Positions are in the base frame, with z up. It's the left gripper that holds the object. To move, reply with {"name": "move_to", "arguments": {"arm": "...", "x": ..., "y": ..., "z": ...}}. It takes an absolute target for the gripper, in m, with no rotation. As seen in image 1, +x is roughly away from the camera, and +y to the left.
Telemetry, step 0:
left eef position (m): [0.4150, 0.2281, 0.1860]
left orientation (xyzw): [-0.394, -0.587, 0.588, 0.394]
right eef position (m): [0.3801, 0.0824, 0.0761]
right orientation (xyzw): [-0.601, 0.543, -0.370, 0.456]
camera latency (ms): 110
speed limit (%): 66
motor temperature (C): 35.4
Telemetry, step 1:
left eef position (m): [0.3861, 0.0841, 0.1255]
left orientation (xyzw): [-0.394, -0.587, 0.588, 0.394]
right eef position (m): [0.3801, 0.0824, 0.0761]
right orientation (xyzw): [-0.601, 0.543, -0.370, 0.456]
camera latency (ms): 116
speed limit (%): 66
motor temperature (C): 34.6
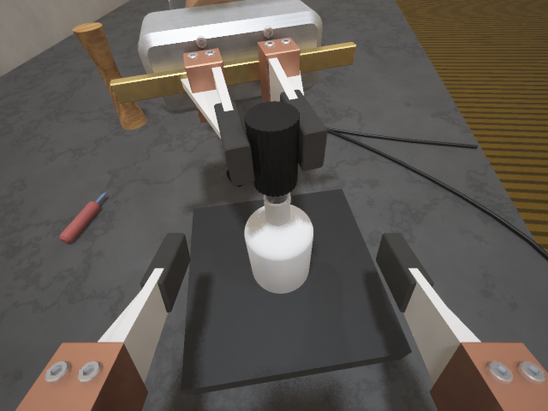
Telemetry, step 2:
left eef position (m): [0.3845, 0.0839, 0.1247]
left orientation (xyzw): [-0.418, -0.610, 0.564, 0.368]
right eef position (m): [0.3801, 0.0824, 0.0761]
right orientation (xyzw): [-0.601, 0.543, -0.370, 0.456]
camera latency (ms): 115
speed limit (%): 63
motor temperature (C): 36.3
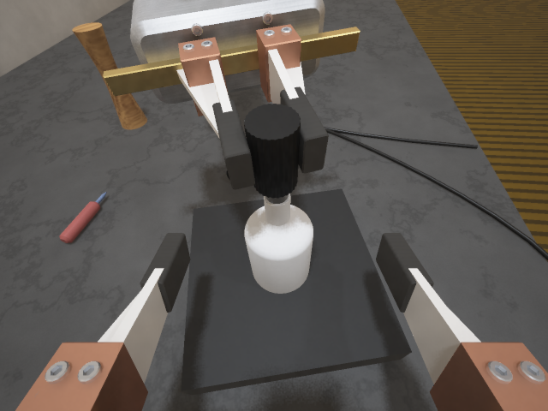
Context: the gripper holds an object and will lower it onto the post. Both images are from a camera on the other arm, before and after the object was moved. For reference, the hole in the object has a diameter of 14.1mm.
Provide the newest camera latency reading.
115 ms

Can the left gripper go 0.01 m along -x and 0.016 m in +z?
{"name": "move_to", "arguments": {"arm": "left", "x": 0.3745, "y": 0.0839, "z": 0.1407}}
